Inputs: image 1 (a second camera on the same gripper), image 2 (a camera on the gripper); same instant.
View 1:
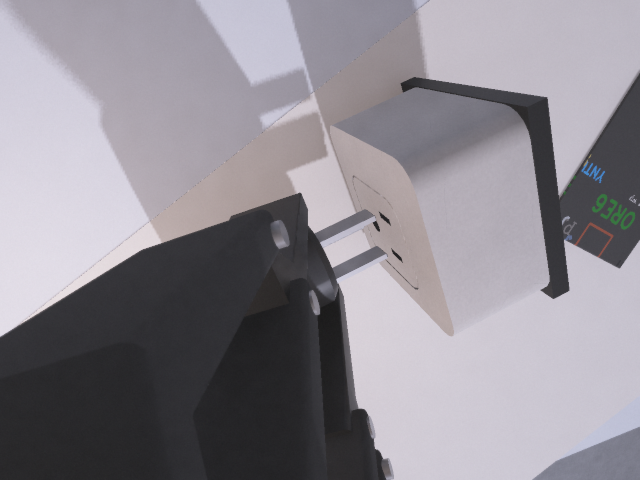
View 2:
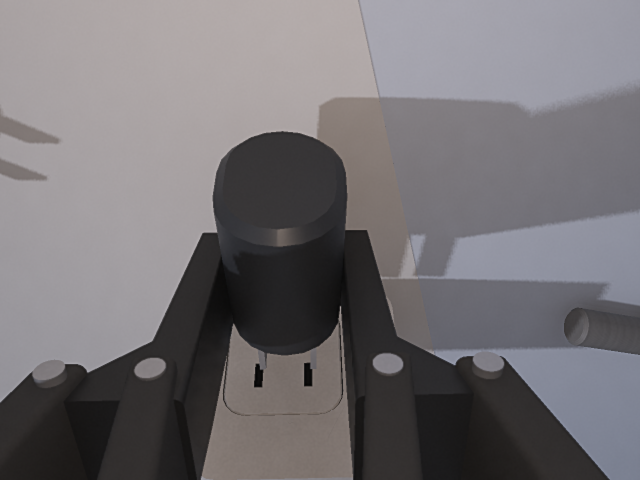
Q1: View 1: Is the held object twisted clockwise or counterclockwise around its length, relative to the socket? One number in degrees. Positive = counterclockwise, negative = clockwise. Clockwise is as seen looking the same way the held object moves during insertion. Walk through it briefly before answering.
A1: Across its leading end, its midline runs from (363, 206) to (376, 246)
Matched to the socket, that would run from (363, 206) to (376, 246)
So it's rolled about 0°
So: 0

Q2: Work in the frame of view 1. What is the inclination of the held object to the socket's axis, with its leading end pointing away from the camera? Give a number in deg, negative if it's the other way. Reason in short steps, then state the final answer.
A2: Leading end at (369, 227)
10 mm back along its center line: (339, 241)
If it were straight, that would be at (339, 241)
The difference has a component of 0.3 px closer to the camera
At about 0.5 px/mm, that's 0.3 / 0.5 = 0.6 mm
Its back end leans asin(0.6 / 10) = 3° that way, so its leading end points farther from the camera
So: 3

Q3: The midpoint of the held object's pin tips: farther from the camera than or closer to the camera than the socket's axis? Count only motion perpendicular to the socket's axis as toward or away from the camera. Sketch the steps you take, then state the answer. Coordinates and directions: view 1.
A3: View 1: leading end at (369, 227), socket at (383, 230)
View 2: leading end at (289, 341), socket at (284, 357)
Let g be the gap along the axis, d the offset away from view 1's camera, and s the offset downward in view 1
s ≈ -2.7 mm
In view 1 it looks 3.1 mm out along the axis: 0.97 g + 0.24 d = 3.1
In view 2 it looks 4.0 mm out along the axis: 0.54 g + 0.77 d - 0.33 s = 4.0
Solving: g = 2.7 mm, d = 2.2 mm
So: Farther

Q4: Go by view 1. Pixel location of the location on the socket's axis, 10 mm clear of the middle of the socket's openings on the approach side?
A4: (353, 245)

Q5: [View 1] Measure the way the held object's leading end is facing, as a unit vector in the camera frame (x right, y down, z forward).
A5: [0.89, -0.43, 0.16]

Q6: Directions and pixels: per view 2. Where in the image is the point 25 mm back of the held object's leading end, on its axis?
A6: (286, 284)

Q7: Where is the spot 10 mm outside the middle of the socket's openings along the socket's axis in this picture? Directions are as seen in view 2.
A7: (281, 335)

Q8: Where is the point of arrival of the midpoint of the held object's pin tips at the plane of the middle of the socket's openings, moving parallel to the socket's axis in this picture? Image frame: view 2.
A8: (289, 347)

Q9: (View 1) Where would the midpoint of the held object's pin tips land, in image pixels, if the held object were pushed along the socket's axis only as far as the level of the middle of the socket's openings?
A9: (377, 223)
